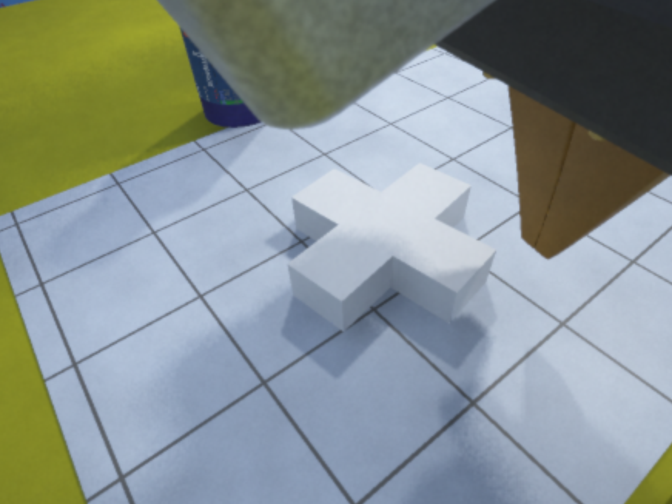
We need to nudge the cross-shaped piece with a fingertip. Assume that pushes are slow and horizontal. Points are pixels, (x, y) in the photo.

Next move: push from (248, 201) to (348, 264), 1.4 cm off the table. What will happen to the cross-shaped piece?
It slides, and turns counterclockwise by about 25° (seen from above).
